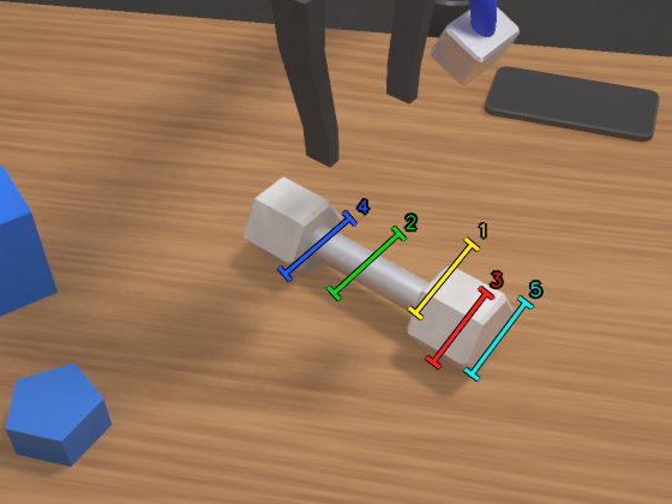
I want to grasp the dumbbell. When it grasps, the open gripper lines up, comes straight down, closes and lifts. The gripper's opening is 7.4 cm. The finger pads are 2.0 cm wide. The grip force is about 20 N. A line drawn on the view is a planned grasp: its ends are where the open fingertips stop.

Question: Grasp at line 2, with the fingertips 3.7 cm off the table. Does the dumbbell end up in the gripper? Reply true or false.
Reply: false
